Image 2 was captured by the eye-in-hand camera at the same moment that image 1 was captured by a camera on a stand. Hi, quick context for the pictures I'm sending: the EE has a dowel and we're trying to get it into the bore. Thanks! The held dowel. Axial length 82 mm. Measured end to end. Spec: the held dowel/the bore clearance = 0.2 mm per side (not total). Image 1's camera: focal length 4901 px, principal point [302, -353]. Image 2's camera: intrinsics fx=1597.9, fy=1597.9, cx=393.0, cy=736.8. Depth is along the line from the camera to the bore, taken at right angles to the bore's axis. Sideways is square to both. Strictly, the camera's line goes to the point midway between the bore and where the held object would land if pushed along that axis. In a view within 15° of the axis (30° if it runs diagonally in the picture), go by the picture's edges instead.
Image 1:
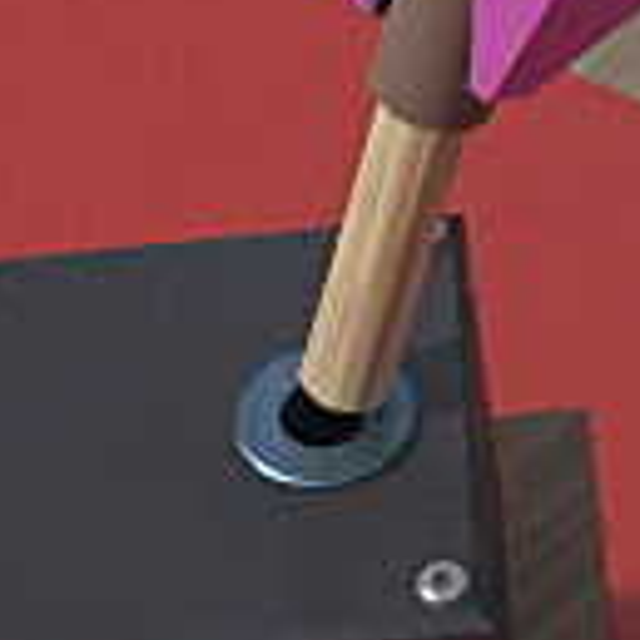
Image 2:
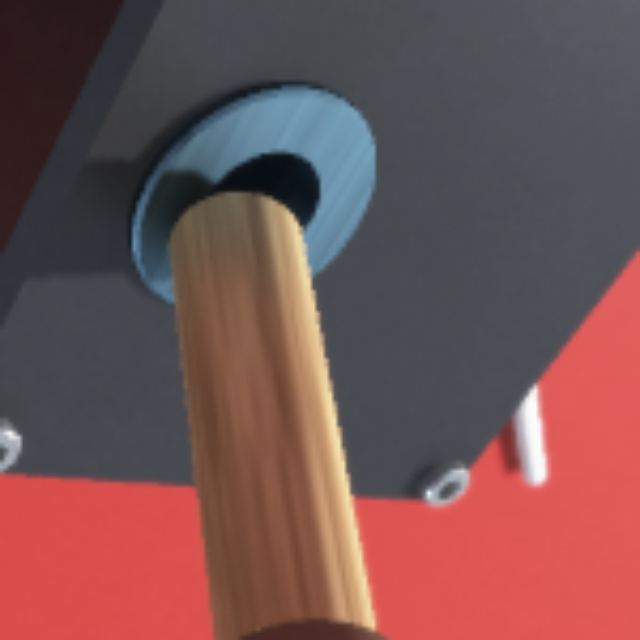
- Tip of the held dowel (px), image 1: [342, 388]
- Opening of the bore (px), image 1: [325, 412]
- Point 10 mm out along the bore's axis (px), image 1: [316, 358]
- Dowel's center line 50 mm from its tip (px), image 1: [436, 76]
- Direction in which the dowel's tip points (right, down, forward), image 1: [-0.22, 0.83, 0.52]
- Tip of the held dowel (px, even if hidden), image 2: [235, 238]
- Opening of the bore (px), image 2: [259, 211]
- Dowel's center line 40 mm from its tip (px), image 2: [290, 606]
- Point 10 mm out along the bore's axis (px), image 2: [313, 288]
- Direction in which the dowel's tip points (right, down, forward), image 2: [-0.15, -0.82, 0.55]
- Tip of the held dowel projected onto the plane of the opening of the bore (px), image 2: [226, 225]
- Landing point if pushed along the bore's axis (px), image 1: [343, 398]
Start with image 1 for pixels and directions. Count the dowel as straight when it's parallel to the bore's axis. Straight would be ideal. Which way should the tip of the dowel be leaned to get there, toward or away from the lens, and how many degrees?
Away from the lens, 5°
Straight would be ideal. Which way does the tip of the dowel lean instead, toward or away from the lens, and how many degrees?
Toward the lens, 5°
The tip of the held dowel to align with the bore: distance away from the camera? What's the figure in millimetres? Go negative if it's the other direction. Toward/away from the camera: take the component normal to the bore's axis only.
-1.8
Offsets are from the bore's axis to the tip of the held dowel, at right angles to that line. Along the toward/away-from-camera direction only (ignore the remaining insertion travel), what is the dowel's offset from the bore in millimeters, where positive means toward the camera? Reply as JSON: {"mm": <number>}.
{"mm": -1.8}
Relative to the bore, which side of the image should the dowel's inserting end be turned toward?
Right
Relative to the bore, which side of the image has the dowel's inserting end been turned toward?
Left
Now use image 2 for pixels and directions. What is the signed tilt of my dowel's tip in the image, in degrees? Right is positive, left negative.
16°
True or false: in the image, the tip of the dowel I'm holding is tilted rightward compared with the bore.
True
